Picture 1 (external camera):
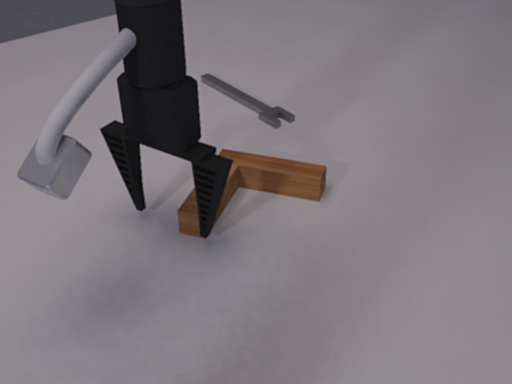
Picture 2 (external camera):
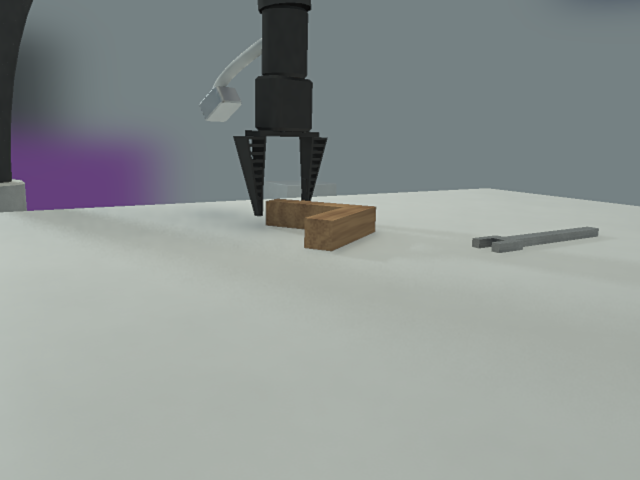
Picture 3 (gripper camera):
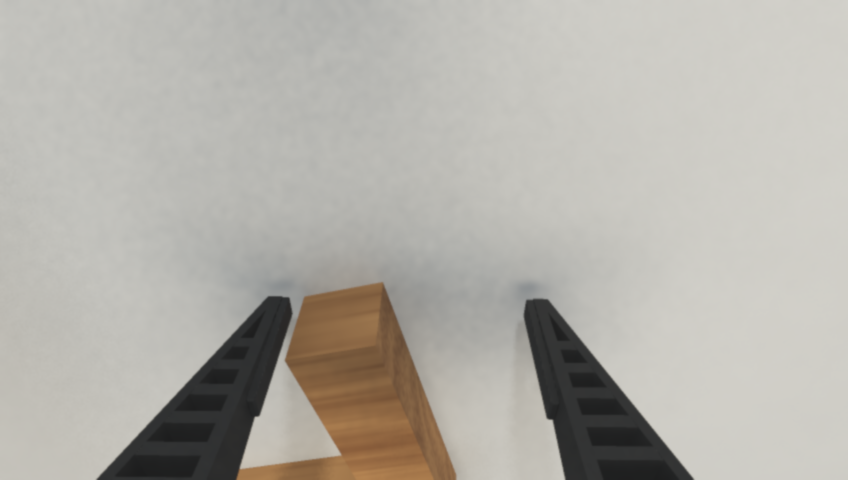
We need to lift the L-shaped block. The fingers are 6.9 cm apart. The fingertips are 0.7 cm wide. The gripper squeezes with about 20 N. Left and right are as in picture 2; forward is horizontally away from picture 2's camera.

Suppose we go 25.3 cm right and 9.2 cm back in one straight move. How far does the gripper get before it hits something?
About 0.3 cm
